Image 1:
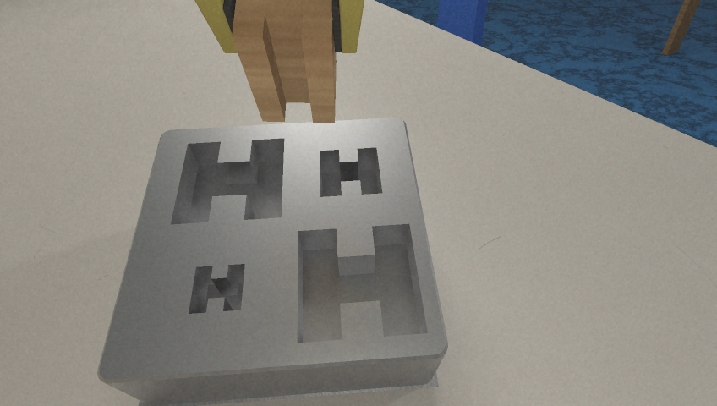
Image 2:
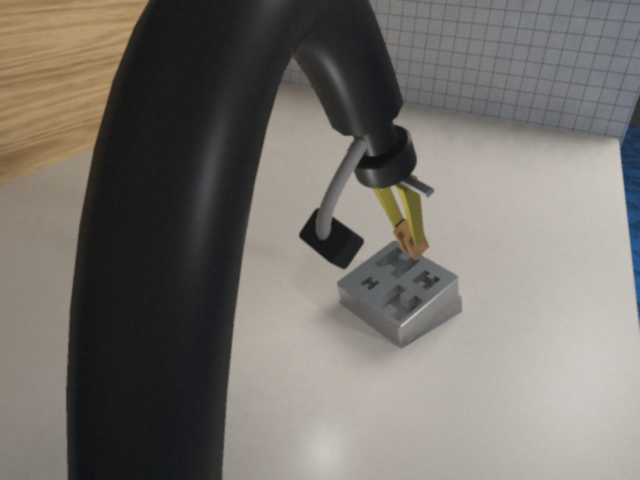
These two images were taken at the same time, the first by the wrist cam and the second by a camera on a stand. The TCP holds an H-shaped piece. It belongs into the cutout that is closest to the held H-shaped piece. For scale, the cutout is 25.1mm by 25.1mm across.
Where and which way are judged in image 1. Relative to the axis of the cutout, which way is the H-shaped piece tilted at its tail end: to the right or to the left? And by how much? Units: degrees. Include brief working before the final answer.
Tip at [300, 90]
30 mm back along its center line: [290, 30]
If it were straight, that would be at [288, 7]
The difference has a component of 0.9 px to the right
At about 3.59 px/mm, that's 0.9 / 3.59 = 0.3 mm
Its tail end leans asin(0.3 / 30) = 1° that way, so its tip points to the left
So: 1° right

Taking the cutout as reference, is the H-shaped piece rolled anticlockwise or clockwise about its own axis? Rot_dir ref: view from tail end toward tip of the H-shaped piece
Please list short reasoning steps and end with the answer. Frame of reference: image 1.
Across its tip, its midline runs from [265, 90] to [335, 91]
Matched to the cutout, that would run from [265, 92] to [335, 89]
So it's rolled about 4° clockwise
So: clockwise

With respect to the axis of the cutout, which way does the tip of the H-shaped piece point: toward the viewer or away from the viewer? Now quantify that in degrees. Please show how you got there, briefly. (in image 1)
If it were straight, the H-shaped piece would be seen about 51° from end-on
It's seen about 33° from end-on
Its tail end leans 51 - 33 = 18° toward the viewer, so its tip points away from the viewer
So: 18° away

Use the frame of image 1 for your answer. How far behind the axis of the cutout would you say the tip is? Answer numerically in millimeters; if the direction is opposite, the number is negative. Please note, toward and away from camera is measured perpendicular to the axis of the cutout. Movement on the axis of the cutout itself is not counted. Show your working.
Image 1: tip at [300, 90], cutout at [349, 171]
Image 2: tip at [415, 248], cutout at [426, 279]
Let g be the gap along the axis, d the offset away from image 1's camera, and s the offset to the right in image 1
s ≈ -15.7 mm
In image 1 it looks 27.9 mm out along the axis: 0.64 g + 0.77 d + 0.05 s = 27.9
In image 2 it looks -10.6 mm across the axis (right is positive): 0.66 d + 0.75 s = -10.6
Solving: g = 42.7 mm, d = 1.8 mm
So: 1.8
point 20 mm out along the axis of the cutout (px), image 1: [348, 137]
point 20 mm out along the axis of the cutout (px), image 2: [425, 268]
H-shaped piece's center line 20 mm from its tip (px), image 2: [411, 239]
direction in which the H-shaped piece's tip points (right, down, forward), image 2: [0.37, 0.56, 0.74]
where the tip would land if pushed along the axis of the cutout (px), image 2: [417, 273]
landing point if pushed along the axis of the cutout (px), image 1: [312, 170]

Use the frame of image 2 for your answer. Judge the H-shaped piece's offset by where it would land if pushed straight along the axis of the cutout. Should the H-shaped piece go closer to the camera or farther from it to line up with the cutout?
Closer

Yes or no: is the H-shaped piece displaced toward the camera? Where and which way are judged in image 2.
No
